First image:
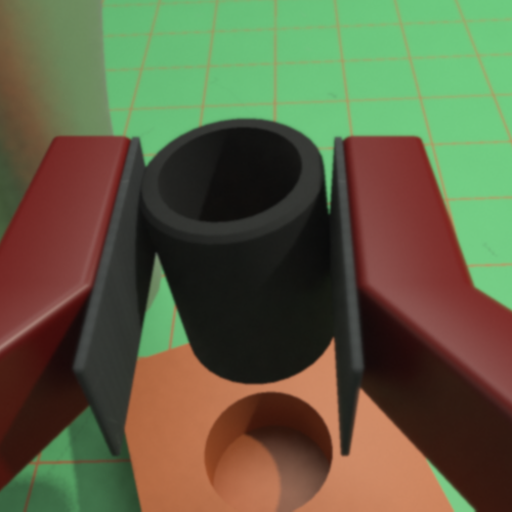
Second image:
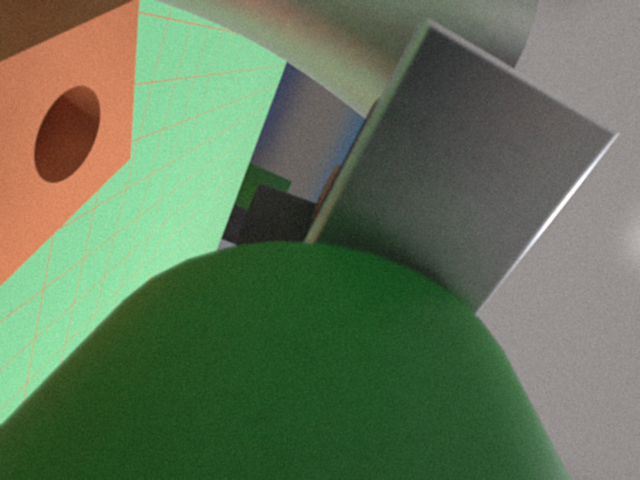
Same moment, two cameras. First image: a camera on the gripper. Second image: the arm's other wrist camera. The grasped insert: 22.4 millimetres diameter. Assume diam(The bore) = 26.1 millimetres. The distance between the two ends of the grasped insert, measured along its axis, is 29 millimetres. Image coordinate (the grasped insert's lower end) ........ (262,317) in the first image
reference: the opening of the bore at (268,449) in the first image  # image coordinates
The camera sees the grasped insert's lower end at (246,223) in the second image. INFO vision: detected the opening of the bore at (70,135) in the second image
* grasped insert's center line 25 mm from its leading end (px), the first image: (234,192)
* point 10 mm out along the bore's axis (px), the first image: (265,426)
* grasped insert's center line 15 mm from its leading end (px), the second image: (300,241)
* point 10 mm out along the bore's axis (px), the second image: (109,152)
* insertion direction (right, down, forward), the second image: [-0.91, -0.39, -0.14]
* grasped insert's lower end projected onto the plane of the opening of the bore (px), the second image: (62,145)
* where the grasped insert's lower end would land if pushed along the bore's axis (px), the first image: (278,461)
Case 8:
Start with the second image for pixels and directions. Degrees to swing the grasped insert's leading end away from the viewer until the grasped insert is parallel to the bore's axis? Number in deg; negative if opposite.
0
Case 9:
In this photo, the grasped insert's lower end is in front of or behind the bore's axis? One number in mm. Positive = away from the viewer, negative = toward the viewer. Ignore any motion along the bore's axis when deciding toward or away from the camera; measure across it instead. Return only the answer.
-1.4
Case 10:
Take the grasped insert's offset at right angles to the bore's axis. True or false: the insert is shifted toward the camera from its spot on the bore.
True
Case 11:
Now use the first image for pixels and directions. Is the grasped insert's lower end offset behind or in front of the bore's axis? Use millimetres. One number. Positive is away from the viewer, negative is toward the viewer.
-2.7
